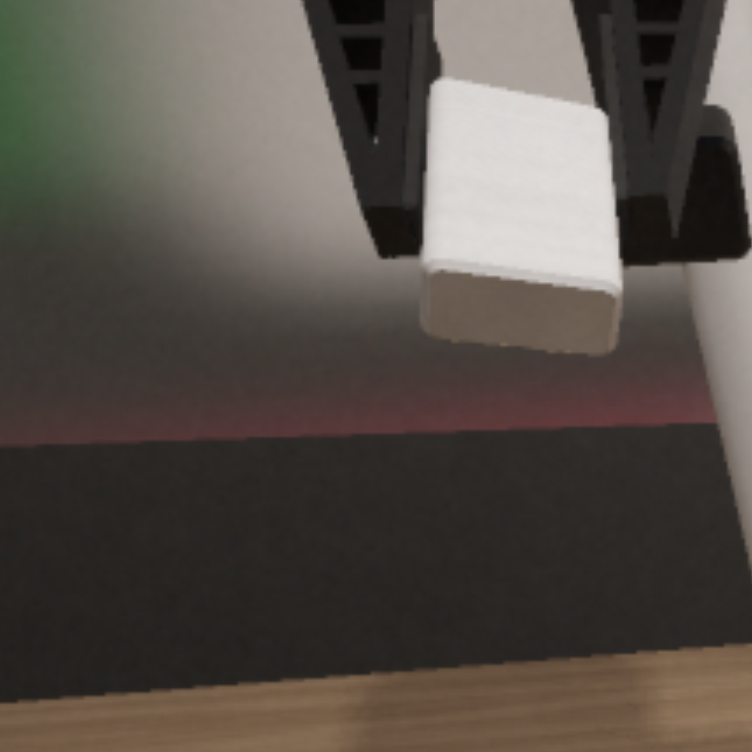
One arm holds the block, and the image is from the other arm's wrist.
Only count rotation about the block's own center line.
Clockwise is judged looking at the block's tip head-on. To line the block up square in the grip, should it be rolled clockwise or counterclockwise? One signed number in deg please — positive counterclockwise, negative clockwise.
16

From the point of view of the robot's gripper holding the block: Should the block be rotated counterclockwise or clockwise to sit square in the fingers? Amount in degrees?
clockwise, 16°
